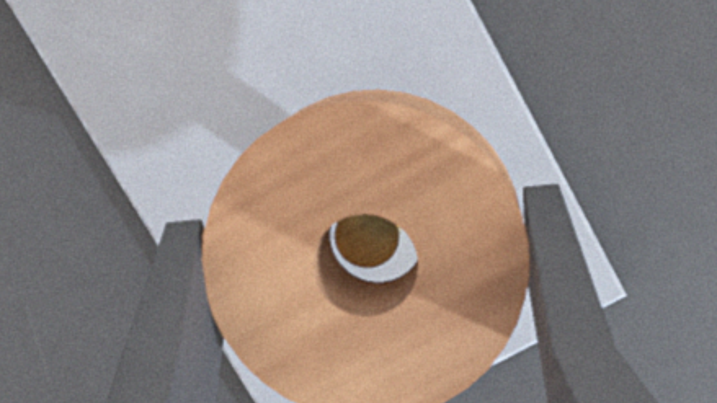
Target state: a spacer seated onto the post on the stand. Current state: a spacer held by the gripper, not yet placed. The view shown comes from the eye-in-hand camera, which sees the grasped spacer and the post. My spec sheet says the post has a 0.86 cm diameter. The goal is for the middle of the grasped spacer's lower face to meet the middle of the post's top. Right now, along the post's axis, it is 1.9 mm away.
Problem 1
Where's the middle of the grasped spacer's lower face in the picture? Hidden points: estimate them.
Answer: (377, 236)
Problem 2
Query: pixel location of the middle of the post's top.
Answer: (366, 236)
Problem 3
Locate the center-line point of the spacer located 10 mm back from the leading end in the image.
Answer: (370, 252)
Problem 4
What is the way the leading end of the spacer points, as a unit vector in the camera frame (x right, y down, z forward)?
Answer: [0.02, -0.23, 0.97]
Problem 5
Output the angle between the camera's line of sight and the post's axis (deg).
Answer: 11.8
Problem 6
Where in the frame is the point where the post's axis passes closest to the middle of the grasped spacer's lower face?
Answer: (365, 239)
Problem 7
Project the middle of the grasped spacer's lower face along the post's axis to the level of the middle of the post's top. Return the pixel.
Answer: (378, 233)
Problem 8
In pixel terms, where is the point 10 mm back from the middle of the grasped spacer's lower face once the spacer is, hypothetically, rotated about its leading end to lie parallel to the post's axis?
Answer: (372, 252)
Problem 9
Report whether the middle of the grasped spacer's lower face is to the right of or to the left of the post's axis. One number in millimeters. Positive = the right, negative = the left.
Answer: 1
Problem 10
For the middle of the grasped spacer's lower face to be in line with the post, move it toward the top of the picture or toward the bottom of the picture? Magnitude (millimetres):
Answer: 0 mm
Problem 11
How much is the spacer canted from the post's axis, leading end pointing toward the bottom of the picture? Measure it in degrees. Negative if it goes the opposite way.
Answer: -0.2
